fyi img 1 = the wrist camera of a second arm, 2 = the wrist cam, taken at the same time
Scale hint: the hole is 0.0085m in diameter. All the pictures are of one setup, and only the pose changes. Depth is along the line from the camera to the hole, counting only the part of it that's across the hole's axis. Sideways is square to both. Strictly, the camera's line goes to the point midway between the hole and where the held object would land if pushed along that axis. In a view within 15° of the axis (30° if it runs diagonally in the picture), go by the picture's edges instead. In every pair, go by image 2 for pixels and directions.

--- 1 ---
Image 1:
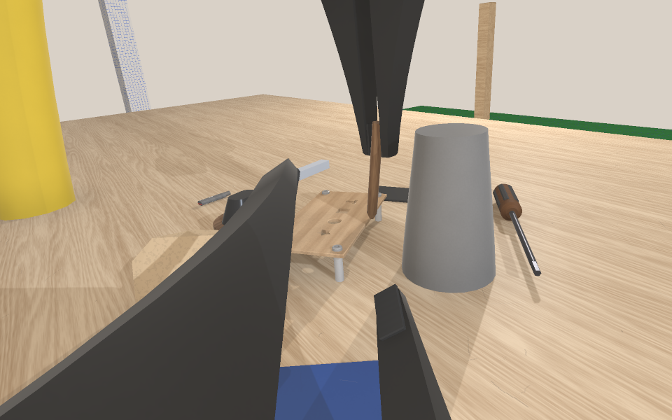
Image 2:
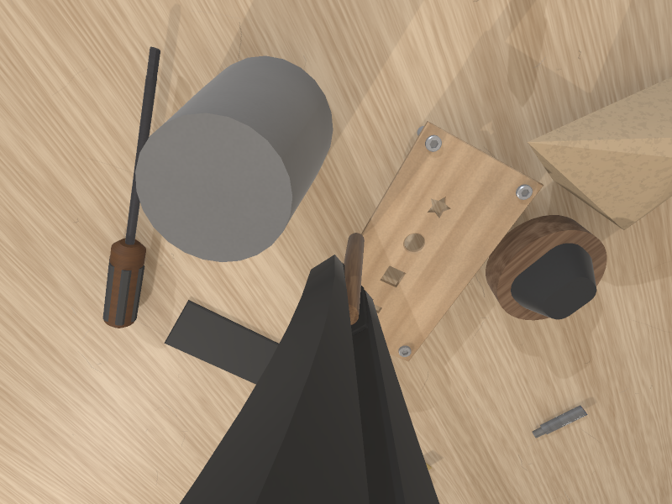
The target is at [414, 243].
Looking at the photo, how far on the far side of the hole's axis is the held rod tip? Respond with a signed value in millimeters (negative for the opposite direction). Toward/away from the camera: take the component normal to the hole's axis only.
-8.8
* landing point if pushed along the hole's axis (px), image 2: [356, 236]

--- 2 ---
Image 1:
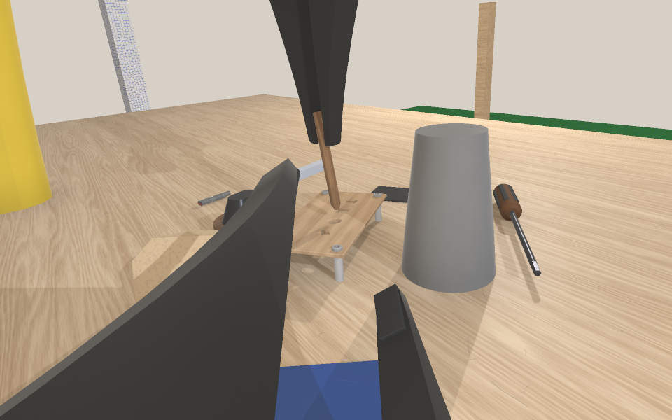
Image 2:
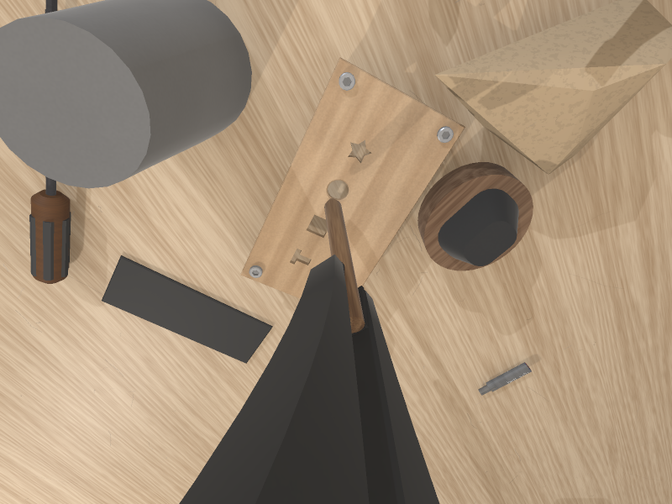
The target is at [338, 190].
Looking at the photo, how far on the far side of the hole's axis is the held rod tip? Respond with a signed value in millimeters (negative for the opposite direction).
1.6
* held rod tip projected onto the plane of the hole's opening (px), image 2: [332, 194]

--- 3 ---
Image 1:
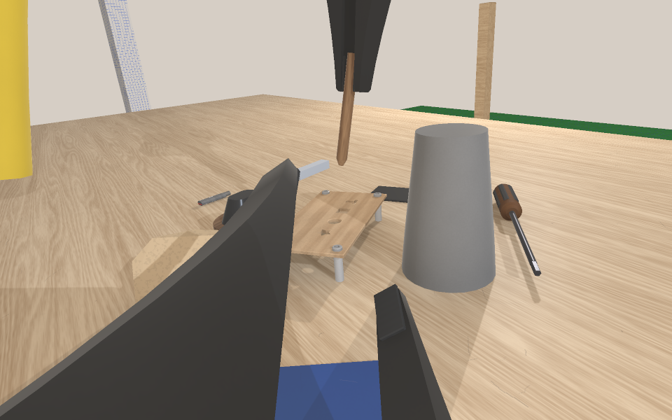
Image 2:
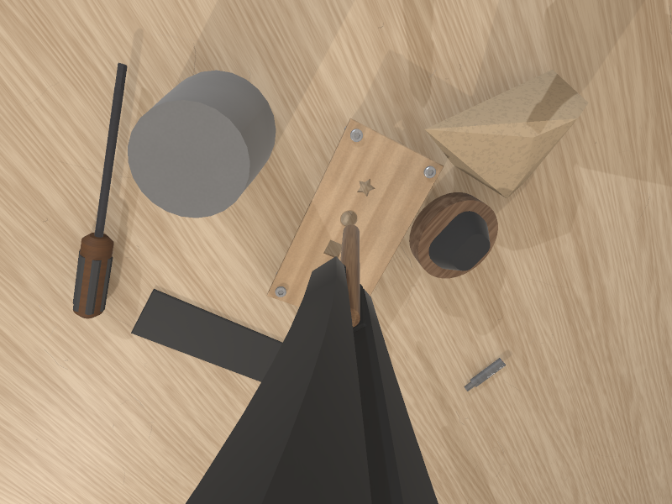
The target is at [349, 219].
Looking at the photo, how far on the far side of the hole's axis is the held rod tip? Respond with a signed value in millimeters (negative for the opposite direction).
-11.3
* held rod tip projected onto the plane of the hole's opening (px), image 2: [337, 200]

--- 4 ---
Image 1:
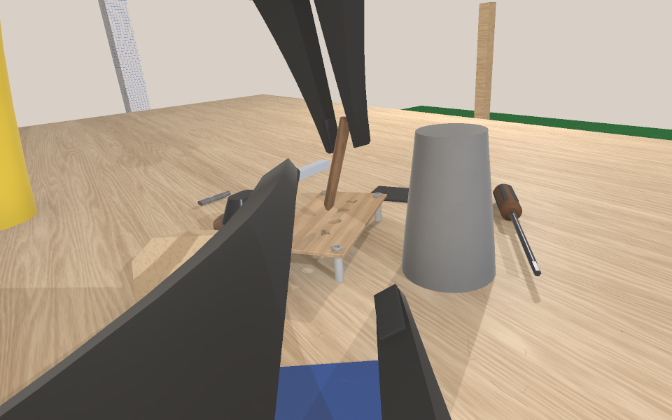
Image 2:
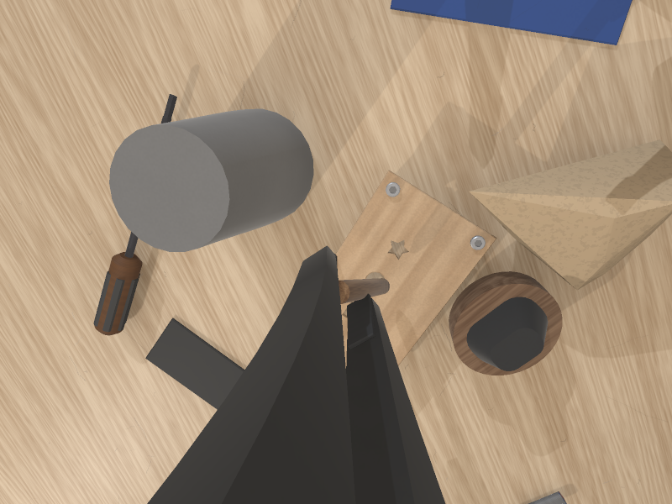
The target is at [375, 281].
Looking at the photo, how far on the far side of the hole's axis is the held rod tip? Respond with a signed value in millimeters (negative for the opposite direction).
-2.1
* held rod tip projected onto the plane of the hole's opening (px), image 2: [384, 278]

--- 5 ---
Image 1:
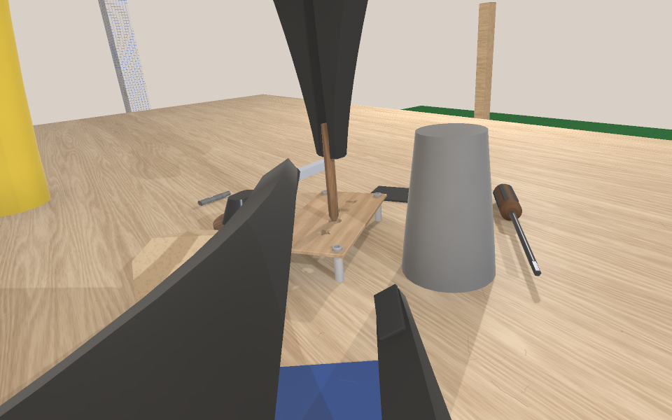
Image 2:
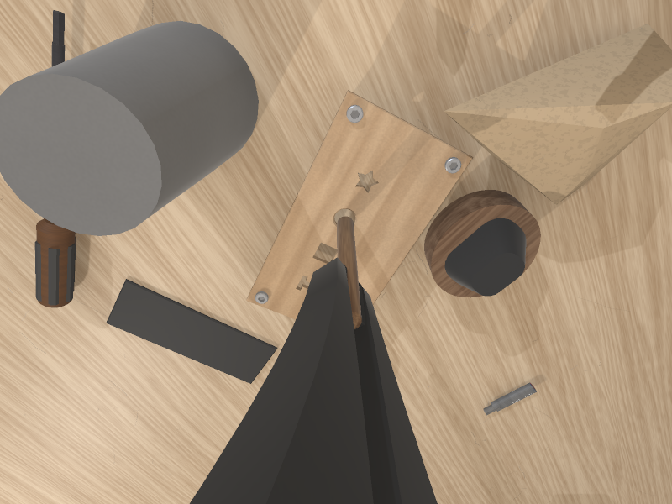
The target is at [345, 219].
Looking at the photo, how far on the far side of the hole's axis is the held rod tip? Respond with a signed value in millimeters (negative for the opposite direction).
0.0
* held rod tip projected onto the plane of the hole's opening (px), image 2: [345, 219]

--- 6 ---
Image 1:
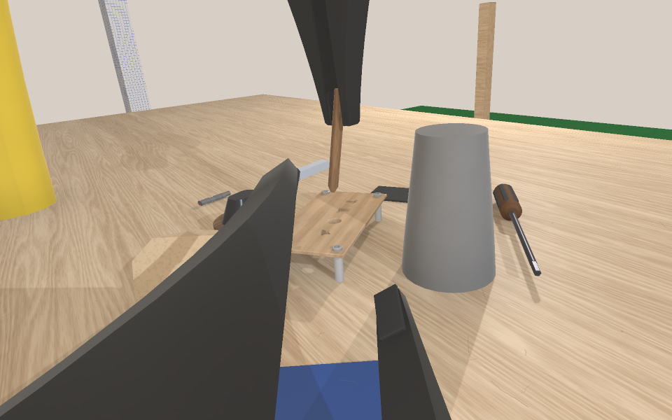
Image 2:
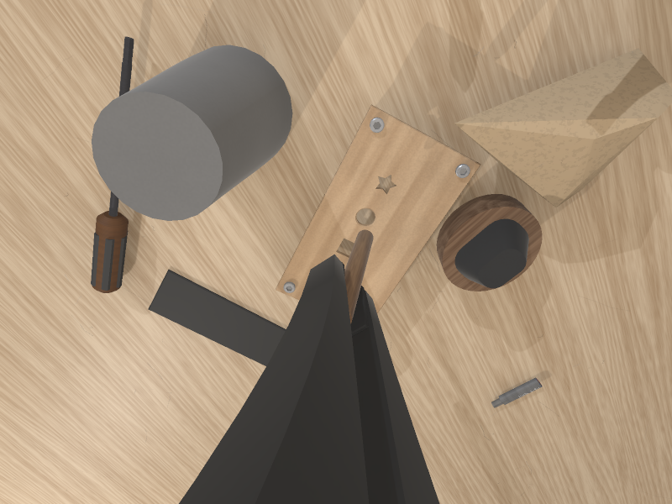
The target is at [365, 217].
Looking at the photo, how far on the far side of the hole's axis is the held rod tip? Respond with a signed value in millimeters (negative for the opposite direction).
-2.0
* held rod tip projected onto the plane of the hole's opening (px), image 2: [365, 213]
